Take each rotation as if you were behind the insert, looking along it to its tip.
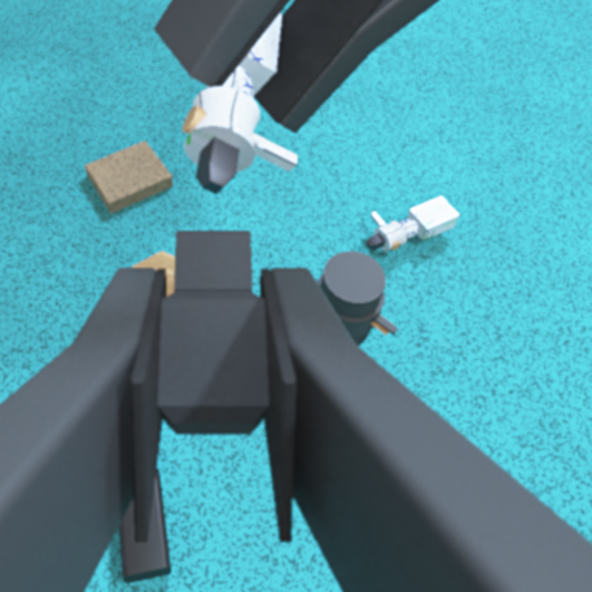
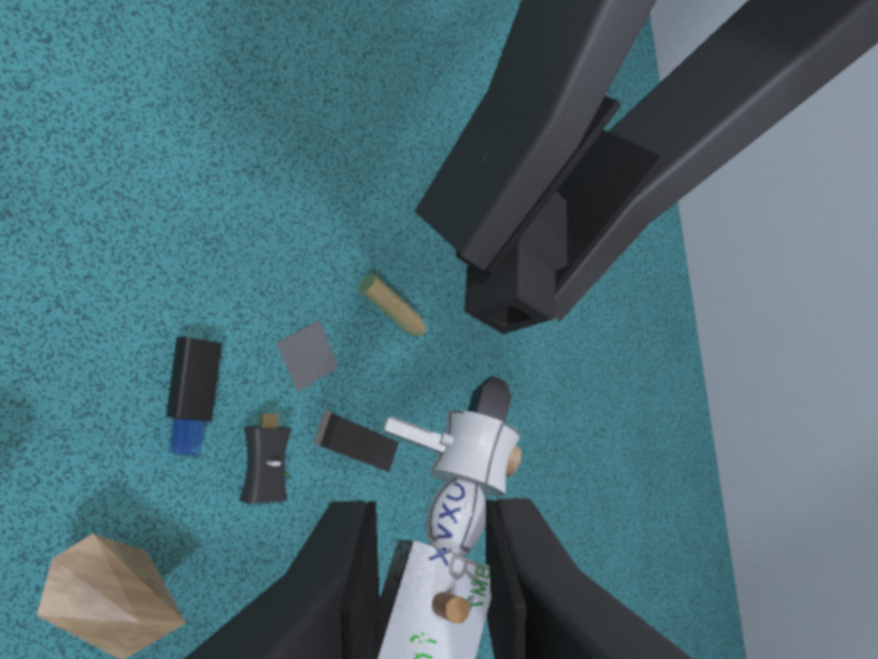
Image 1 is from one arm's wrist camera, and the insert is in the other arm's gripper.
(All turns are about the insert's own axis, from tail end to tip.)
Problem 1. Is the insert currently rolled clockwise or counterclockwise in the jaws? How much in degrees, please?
17.8 deg clockwise
